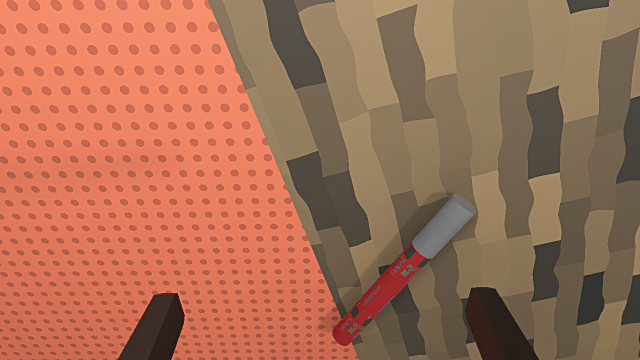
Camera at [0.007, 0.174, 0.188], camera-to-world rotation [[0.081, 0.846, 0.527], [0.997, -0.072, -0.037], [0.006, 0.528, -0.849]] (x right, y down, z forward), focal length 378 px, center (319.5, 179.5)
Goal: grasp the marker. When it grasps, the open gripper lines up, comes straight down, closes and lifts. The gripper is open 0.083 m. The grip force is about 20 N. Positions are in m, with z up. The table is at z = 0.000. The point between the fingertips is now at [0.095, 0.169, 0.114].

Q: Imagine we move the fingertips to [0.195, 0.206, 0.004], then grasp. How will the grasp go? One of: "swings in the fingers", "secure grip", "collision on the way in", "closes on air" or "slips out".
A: secure grip

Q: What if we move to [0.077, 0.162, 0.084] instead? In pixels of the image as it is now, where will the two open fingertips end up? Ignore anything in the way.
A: [174, 197] and [425, 192]

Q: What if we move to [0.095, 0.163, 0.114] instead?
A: [163, 305] and [449, 300]
